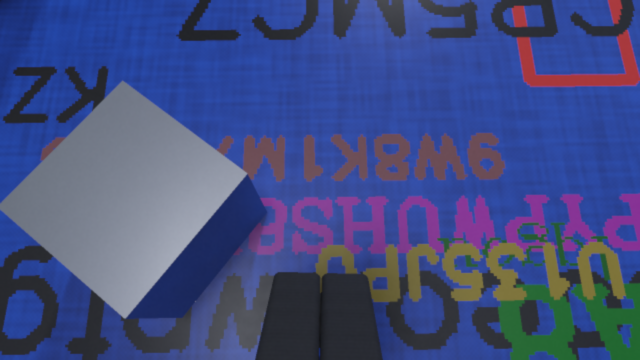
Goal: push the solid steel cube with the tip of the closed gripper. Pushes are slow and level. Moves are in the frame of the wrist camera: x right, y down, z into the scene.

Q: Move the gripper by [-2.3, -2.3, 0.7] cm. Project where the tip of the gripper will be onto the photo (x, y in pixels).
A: [230, 214]

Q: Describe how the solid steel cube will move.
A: It slides, and turns counterclockwise by about 30° (seen from above).

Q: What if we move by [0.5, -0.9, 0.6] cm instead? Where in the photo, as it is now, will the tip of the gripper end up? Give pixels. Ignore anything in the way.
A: [338, 271]
